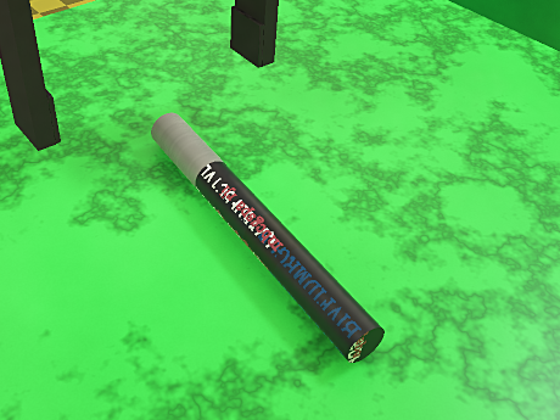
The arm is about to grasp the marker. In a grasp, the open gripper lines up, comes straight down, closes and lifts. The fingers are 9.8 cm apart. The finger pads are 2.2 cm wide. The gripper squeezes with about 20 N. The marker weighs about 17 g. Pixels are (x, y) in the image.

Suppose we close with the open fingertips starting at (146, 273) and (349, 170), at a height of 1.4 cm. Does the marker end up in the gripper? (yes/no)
no
